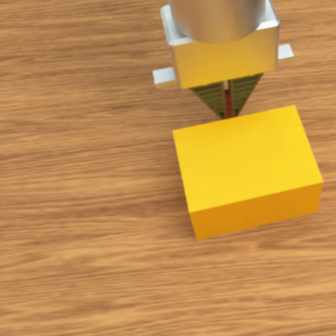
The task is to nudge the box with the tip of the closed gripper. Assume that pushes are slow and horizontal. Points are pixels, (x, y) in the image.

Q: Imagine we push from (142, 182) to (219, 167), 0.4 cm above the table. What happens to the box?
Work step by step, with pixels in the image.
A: In the image, it goes mostly right.
The center of mass is at (246, 172). Projected to the push's height, it's at (247, 184).
The push's line passes above the center of mass.
Pushing right, above the center of mass, turns it clockwise.
Answer: It slides, and turns clockwise by about 25° (seen from above).
